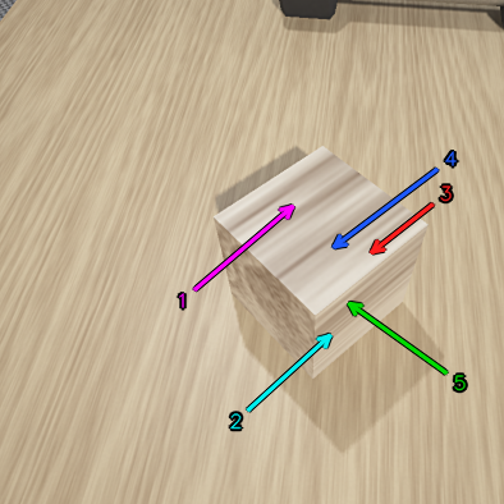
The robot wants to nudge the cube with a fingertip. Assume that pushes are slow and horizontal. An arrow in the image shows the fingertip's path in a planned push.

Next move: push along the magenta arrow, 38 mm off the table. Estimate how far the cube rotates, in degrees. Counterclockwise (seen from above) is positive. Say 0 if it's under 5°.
-40
